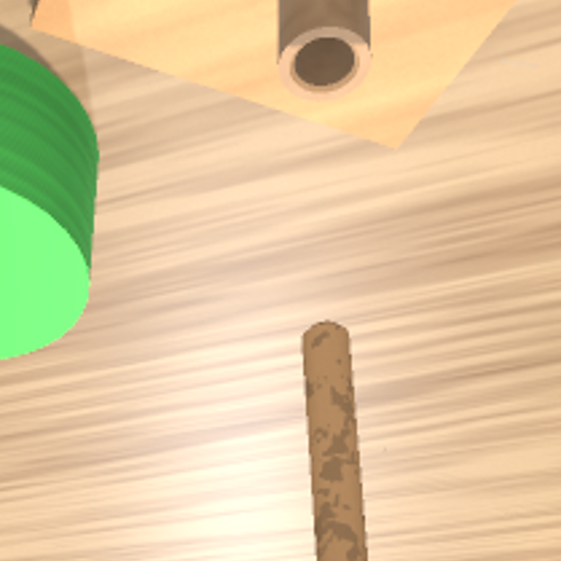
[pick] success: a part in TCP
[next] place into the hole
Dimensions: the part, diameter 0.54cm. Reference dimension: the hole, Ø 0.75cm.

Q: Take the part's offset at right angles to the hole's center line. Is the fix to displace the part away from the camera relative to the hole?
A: No
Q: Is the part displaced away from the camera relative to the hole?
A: Yes
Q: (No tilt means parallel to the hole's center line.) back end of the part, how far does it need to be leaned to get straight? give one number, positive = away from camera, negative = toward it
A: -2°
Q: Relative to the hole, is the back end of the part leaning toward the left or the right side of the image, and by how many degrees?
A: Toward the right side, 3 degrees
